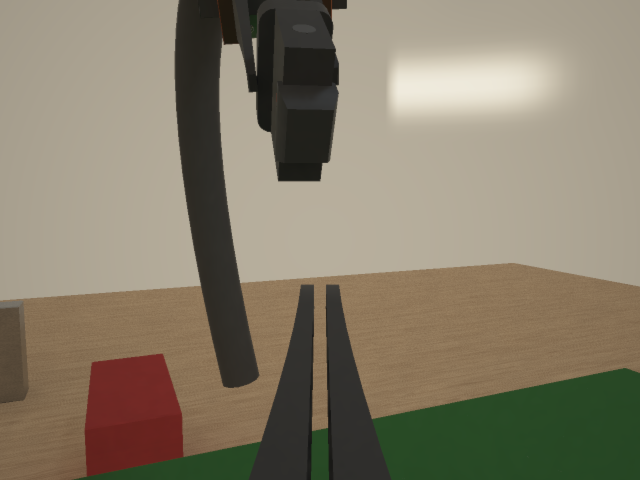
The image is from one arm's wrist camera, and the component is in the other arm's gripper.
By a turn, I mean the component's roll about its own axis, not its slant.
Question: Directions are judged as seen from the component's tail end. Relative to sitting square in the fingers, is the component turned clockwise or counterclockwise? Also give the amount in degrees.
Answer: 7° counterclockwise
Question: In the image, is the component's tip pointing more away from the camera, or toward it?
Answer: Toward
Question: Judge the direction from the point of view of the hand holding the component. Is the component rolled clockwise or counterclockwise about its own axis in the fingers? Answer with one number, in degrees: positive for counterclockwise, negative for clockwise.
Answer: +7
